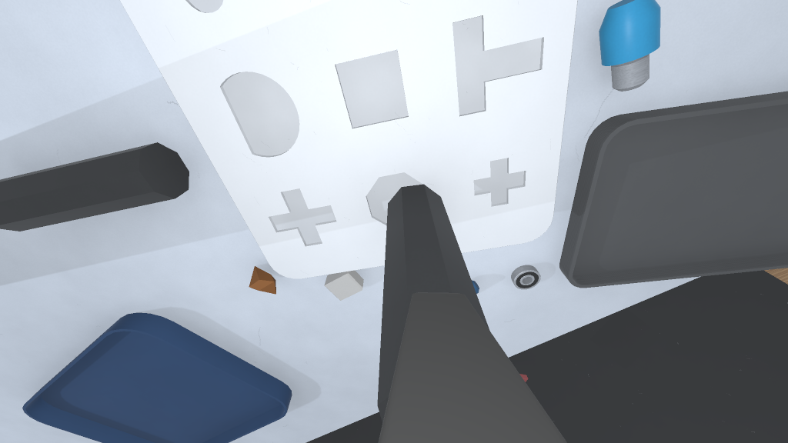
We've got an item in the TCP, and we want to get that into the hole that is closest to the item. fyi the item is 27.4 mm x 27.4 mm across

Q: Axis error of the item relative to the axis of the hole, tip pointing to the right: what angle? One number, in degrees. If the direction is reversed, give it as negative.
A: 0

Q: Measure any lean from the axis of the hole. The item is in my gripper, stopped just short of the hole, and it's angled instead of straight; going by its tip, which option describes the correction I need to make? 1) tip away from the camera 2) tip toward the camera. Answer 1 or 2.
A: 2

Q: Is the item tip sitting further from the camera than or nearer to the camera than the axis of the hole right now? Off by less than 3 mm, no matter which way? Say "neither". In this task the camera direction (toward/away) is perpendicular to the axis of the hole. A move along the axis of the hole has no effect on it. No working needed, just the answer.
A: Further

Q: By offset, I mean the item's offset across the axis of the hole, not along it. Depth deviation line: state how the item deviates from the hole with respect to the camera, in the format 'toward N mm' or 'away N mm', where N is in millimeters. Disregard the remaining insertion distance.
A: away 5 mm

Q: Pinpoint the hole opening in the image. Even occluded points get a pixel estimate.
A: x=397, y=202

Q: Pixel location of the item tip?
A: x=415, y=209

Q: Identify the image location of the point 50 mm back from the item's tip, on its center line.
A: x=424, y=270

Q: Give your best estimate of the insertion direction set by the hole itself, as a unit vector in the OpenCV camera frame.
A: [0.00, -0.52, 0.85]

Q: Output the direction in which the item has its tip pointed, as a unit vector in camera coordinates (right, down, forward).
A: [0.00, -0.48, 0.88]

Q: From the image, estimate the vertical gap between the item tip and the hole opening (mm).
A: 1 mm

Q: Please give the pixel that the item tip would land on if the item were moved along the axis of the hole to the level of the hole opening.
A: x=415, y=209

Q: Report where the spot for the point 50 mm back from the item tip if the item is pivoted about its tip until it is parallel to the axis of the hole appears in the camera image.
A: x=424, y=275
